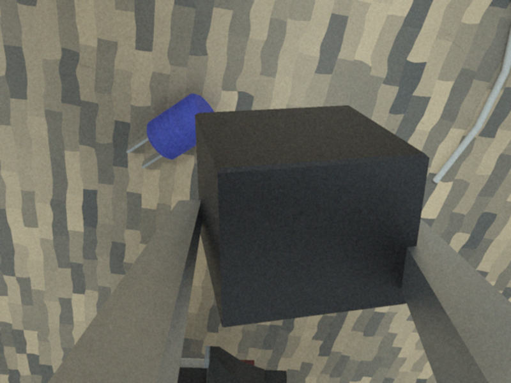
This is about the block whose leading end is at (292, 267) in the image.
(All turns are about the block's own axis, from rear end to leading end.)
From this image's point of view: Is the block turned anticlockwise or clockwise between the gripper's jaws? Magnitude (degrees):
Anticlockwise, 12°

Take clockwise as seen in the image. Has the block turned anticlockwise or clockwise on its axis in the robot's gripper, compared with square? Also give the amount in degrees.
Anticlockwise, 12°

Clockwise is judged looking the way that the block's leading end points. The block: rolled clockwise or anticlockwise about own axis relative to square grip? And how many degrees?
Anticlockwise, 12°
